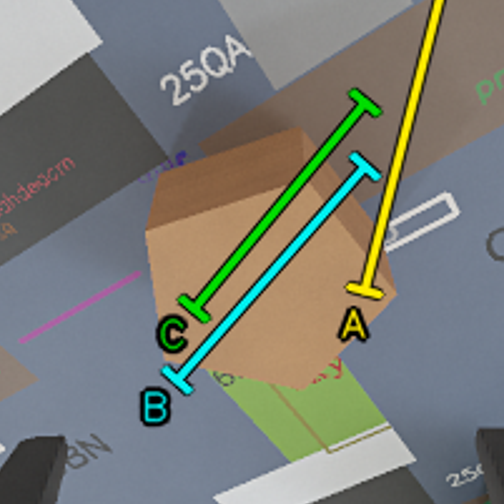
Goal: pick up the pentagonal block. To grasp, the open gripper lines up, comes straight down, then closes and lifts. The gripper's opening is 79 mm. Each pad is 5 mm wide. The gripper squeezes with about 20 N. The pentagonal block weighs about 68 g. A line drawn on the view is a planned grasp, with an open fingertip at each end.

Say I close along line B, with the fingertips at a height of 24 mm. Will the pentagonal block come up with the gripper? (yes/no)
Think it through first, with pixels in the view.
Open fingertips: (177, 380) and (365, 166)
Way in: clear.
The fingers overlap it by 6 mm from their tips.
Width at the pads: 57 mm
Once gripped, the pads press on it about 20° from head-on.
Weight: about 68 g
Center of mass: (263, 264), 1 mm horizontally from the middle of where it's gripped
The pads can hold that.
Answer: yes
